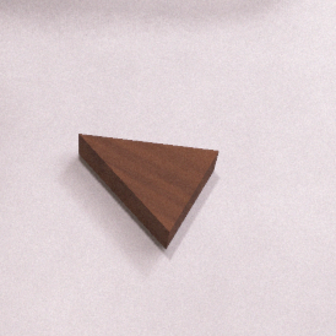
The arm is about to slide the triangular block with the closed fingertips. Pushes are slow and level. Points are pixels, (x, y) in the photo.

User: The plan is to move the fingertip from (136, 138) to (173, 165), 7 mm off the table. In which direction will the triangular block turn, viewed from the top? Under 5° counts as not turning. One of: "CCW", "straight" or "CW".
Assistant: CW
